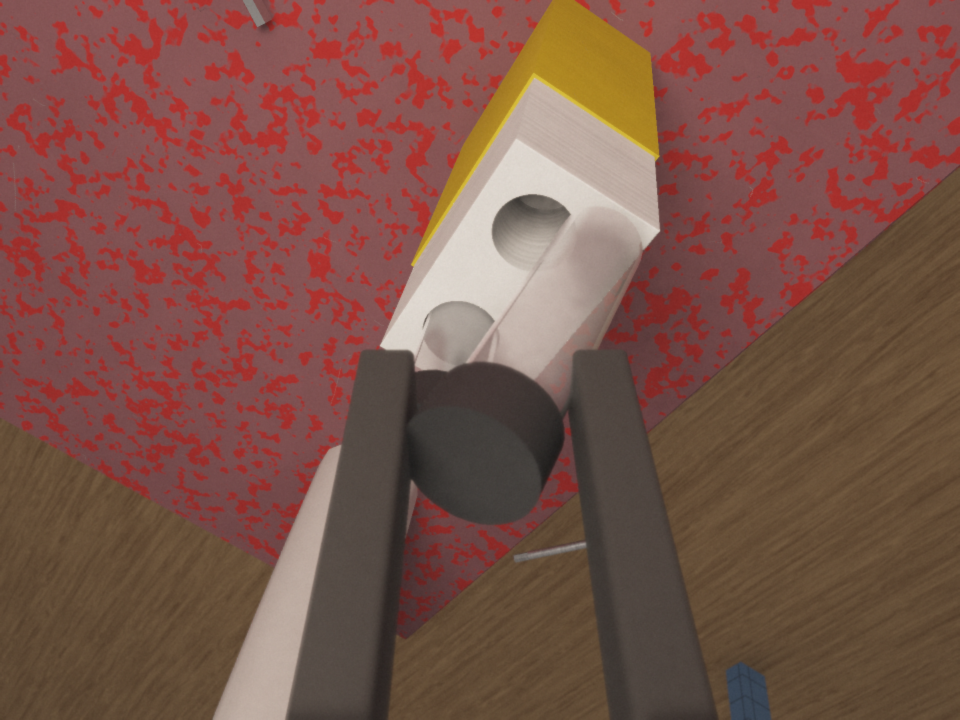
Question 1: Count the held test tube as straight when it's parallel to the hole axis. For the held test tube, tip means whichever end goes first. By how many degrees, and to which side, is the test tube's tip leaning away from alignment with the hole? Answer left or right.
13 degrees, right

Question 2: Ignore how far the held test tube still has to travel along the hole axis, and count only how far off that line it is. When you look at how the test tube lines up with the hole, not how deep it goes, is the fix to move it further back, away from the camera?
Yes

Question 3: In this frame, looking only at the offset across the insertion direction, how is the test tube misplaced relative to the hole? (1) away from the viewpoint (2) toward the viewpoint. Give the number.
2

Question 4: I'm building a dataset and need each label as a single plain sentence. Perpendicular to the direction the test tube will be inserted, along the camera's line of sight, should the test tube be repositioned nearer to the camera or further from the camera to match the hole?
It should be repositioned further from the camera.

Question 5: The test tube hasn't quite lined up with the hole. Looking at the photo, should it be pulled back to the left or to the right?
It should be pulled back to the left.

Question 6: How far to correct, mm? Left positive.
17.9 mm
